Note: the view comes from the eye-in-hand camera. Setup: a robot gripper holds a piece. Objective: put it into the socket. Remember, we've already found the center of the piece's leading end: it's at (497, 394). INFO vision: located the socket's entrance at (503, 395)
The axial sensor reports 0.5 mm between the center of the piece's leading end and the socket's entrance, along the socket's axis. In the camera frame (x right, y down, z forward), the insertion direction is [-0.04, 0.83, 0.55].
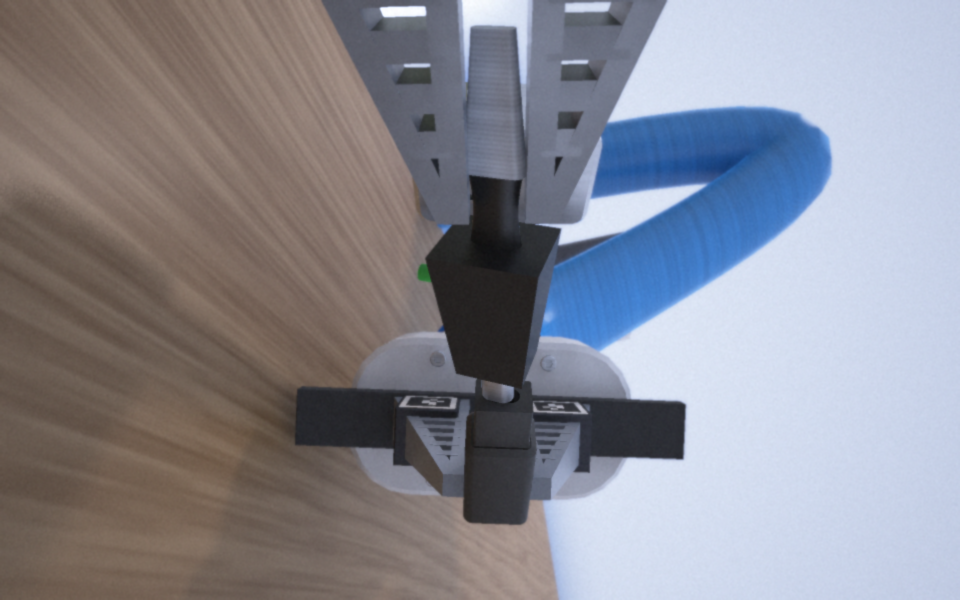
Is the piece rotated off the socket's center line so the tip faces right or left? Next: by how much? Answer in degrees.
Right, 3.4°
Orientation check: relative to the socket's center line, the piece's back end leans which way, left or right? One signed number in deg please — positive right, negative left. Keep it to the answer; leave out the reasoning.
-3.4
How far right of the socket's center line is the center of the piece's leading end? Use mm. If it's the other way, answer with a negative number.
-1
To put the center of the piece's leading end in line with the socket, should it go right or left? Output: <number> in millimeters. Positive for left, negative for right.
-1
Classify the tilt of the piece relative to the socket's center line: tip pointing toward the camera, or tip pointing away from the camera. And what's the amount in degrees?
Away, 2.9°
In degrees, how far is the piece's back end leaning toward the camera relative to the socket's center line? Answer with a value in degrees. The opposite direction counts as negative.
2.9
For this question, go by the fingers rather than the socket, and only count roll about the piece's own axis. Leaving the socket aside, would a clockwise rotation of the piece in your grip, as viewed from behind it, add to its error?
Yes
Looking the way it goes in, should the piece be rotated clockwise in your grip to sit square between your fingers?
No
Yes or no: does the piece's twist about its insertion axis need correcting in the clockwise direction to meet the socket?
No
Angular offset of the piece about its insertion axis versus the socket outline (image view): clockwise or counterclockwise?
clockwise
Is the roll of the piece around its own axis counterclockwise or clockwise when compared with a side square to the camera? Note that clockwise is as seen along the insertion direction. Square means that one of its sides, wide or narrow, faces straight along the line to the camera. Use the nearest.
Clockwise
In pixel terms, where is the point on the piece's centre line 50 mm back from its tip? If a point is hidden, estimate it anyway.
(494, 117)
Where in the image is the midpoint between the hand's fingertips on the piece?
(497, 215)
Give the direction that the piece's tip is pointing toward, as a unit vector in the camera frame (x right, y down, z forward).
[0.02, 0.81, 0.59]
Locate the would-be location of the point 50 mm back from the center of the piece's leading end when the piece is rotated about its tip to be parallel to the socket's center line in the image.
(518, 112)
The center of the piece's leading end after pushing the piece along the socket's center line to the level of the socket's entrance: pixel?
(497, 396)
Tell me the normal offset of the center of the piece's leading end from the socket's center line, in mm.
1 mm
